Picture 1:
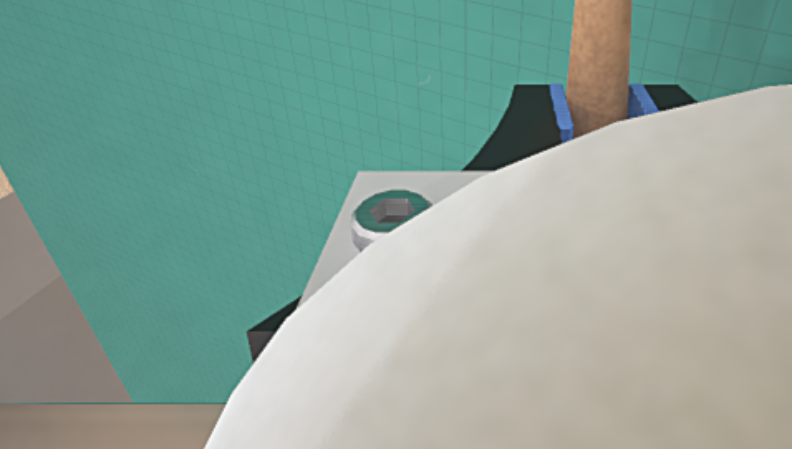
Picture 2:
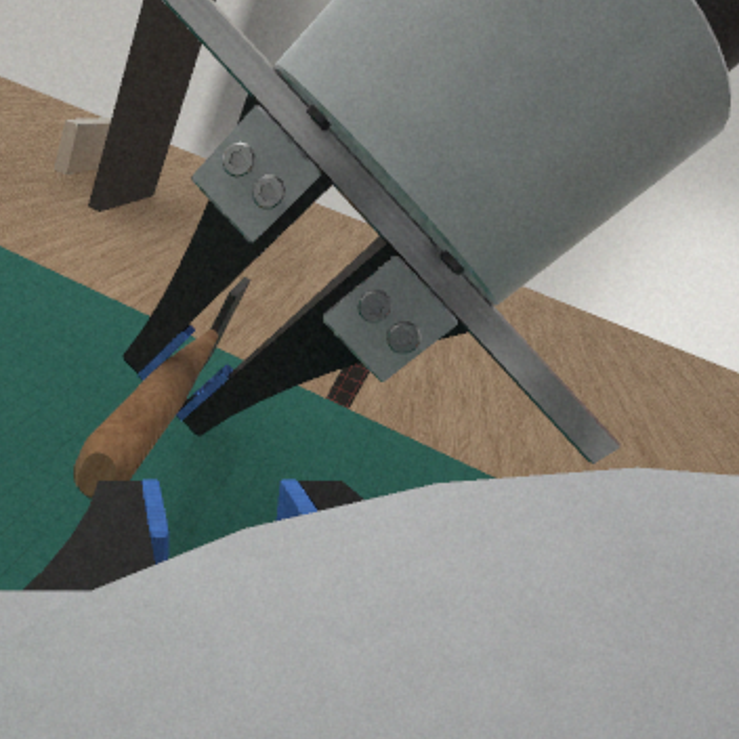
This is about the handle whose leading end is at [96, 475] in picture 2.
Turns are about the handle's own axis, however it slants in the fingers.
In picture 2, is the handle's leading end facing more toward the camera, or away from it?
Toward

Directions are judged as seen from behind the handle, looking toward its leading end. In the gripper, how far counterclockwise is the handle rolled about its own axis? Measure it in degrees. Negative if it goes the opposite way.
-19.8
